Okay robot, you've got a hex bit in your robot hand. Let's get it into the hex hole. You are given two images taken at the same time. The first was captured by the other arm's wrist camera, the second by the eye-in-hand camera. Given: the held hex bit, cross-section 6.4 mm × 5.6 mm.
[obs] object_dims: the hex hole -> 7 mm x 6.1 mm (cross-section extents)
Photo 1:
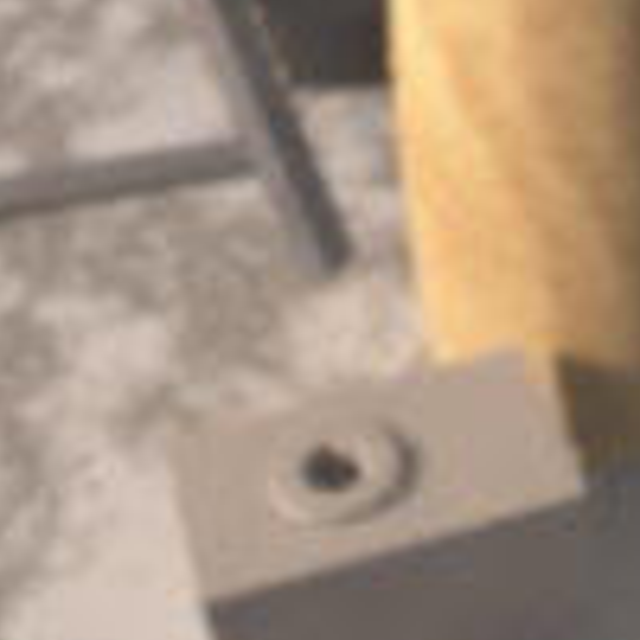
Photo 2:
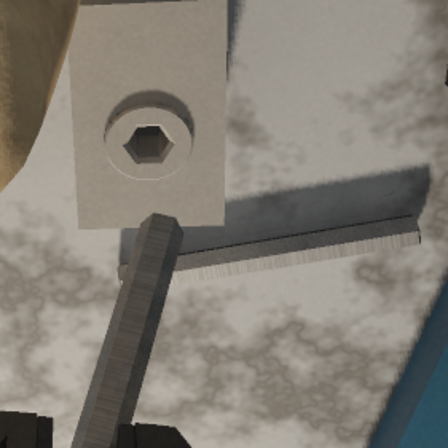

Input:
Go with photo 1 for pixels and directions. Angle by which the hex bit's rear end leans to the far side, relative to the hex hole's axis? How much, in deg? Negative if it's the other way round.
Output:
14

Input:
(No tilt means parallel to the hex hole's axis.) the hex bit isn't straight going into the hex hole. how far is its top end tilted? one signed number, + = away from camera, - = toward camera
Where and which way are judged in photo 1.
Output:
+14°

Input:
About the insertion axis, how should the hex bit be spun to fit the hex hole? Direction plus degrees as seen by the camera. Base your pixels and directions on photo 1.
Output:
CCW 8°

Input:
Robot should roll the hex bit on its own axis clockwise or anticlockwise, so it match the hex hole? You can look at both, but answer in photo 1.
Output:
anticlockwise

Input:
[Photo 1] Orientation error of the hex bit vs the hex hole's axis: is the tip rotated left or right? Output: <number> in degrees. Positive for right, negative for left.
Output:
10
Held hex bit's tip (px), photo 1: (330, 265)
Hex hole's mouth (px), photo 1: (335, 466)
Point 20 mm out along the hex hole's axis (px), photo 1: (305, 337)
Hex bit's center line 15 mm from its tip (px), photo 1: (274, 133)
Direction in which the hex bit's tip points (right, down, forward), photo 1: [0.28, 0.79, 0.54]
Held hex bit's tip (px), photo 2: (162, 226)
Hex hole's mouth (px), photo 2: (148, 144)
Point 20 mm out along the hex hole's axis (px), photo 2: (154, 212)
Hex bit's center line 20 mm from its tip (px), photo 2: (132, 328)
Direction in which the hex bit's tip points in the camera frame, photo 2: [0.29, -0.64, 0.71]
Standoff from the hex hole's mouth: 29 mm
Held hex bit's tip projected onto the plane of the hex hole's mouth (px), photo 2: (153, 123)
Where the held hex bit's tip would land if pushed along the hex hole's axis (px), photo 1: (372, 462)

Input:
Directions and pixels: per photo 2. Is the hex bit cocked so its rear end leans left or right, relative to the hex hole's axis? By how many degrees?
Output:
15° left
